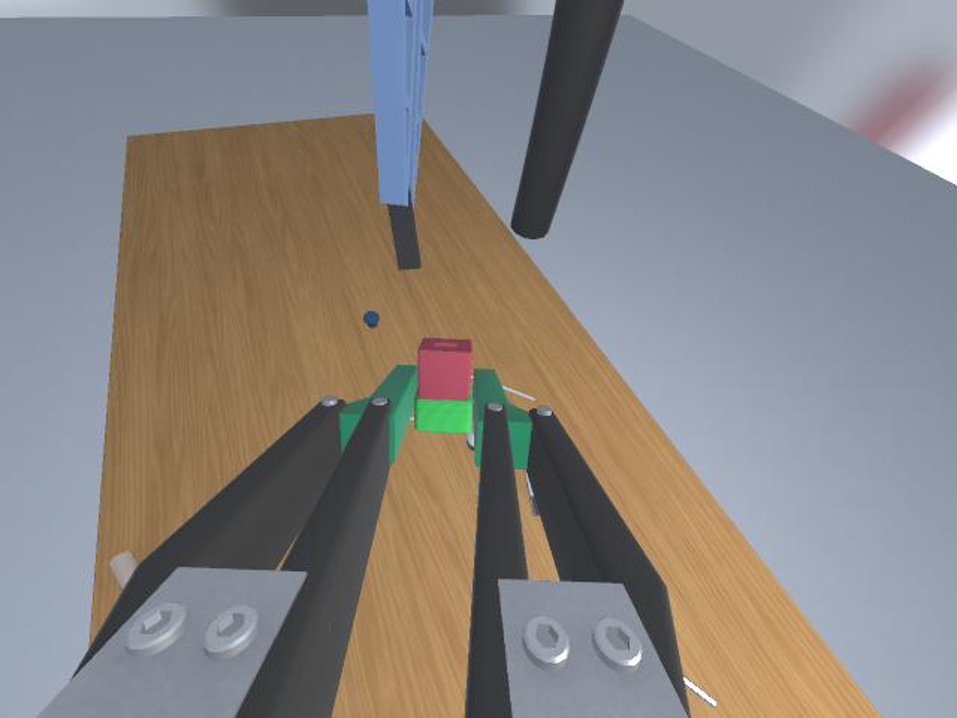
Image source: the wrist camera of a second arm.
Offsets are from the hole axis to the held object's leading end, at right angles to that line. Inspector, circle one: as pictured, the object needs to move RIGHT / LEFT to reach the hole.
Right
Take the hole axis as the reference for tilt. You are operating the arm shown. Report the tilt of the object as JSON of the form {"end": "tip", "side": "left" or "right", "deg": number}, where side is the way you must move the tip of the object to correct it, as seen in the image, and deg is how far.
{"end": "tip", "side": "left", "deg": 8.7}
